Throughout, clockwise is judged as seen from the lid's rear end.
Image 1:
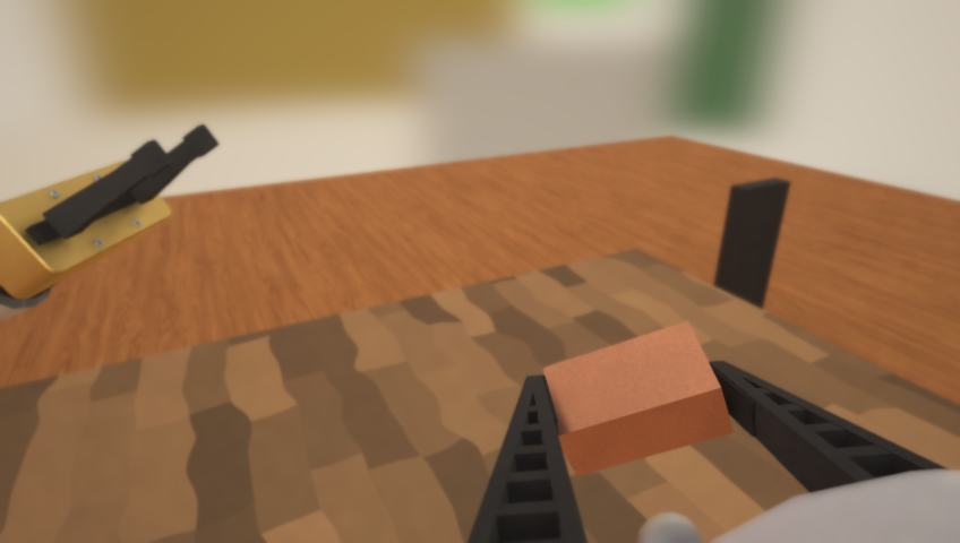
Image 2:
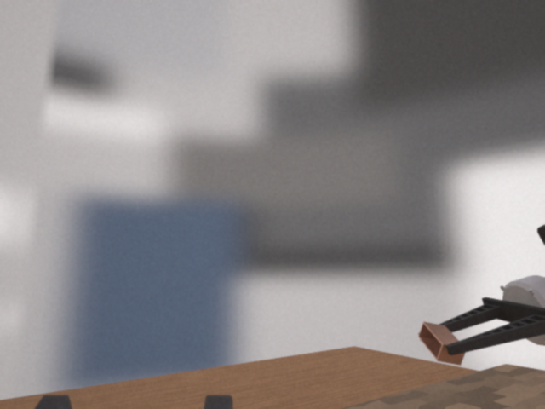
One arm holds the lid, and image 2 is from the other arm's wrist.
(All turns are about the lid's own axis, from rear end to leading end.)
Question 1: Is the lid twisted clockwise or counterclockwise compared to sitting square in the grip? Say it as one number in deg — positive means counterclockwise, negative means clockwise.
19

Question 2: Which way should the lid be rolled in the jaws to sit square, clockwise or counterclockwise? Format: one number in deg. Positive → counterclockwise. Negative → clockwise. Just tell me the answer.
-19
